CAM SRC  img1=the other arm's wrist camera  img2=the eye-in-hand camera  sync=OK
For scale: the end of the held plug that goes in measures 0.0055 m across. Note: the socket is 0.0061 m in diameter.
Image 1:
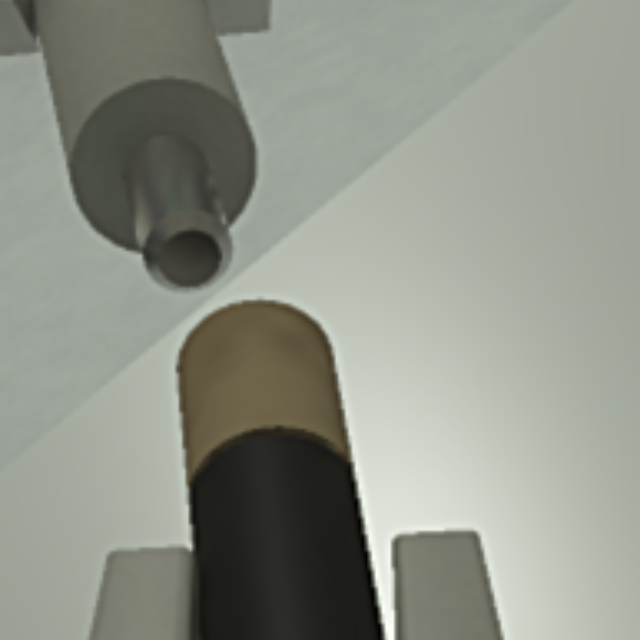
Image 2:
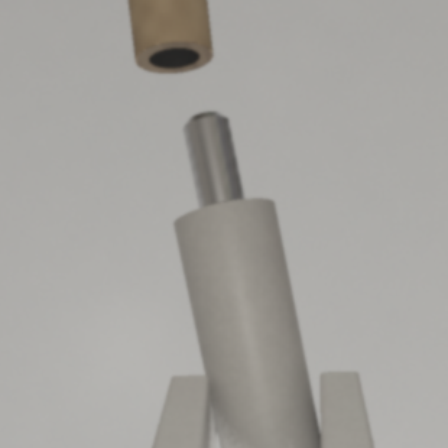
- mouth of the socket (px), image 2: [174, 58]
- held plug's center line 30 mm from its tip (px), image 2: [257, 374]

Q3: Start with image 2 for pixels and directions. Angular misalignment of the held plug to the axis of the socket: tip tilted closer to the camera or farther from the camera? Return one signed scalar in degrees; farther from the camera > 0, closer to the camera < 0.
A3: 0.0
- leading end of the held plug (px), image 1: [190, 259]
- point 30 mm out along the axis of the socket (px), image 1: [221, 116]
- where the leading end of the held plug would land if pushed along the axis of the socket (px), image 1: [198, 335]
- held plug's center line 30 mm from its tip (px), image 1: [127, 39]
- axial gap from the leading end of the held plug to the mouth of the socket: 8.0 mm
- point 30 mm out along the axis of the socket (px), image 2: [203, 315]
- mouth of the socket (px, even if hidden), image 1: [255, 368]
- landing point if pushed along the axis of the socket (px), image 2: [196, 44]
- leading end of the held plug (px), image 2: [204, 117]

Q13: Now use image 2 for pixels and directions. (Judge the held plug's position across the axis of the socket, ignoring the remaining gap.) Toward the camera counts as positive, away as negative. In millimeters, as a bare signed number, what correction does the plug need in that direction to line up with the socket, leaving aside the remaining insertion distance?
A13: -3.1

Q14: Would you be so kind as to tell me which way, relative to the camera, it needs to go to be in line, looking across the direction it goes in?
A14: Away from the camera

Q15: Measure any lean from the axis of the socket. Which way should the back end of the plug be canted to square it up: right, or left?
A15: It should be canted left.

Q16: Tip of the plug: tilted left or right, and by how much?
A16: Left by 5.4°

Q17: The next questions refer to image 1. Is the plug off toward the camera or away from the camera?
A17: toward the camera
